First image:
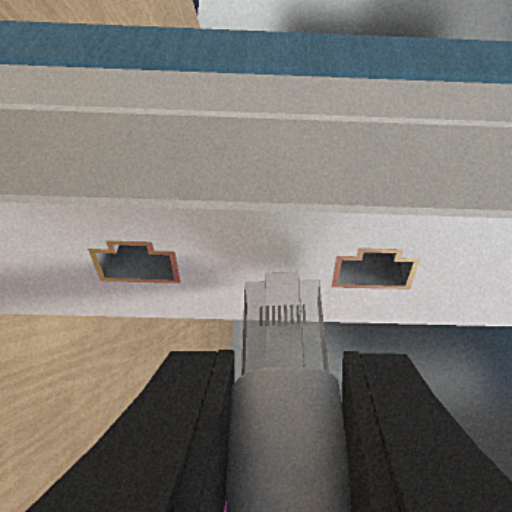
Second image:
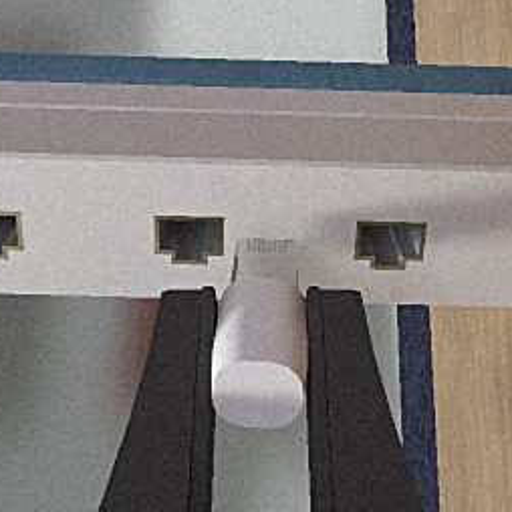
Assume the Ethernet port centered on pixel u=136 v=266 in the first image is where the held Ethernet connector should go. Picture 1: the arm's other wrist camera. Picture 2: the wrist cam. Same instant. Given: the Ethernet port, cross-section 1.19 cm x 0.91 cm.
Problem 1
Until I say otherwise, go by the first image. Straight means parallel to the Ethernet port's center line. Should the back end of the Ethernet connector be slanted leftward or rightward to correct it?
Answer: It should be slanted leftward.
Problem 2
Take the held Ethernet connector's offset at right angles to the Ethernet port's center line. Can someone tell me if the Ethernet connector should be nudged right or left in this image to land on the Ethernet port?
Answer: It should be nudged left.
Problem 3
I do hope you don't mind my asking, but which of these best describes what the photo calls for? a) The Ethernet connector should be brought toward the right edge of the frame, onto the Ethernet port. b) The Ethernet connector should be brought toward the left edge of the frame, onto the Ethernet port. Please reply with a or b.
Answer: b
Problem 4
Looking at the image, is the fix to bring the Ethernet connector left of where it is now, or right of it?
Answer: The fix is to bring it left.
